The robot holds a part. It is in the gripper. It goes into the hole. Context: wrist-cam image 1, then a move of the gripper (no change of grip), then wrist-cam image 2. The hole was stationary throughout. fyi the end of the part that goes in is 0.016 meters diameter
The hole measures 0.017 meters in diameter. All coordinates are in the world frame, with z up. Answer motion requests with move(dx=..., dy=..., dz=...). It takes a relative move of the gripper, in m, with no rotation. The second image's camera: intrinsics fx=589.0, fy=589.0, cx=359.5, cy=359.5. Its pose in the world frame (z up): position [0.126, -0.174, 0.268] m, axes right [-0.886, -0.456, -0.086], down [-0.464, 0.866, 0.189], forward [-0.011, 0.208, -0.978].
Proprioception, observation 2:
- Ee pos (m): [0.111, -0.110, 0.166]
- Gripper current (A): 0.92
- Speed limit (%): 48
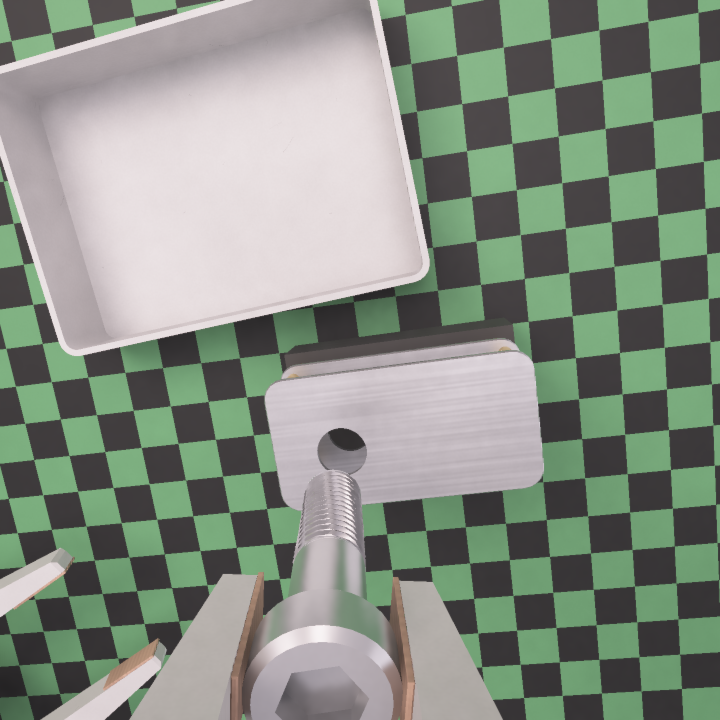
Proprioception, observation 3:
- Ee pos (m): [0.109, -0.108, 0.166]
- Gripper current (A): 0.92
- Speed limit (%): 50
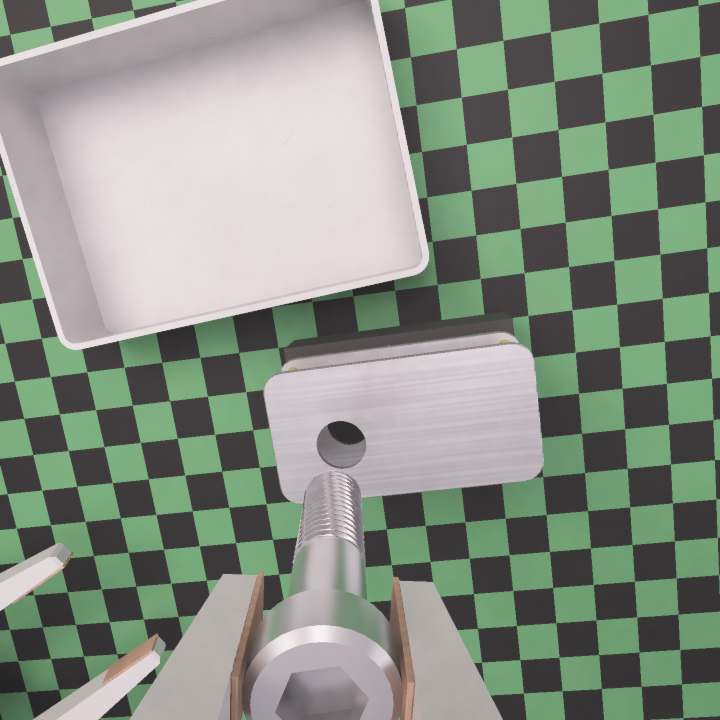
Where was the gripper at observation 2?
[0.111, -0.110, 0.166]
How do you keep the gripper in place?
move(dx=0.000, dy=0.000, dz=0.000)
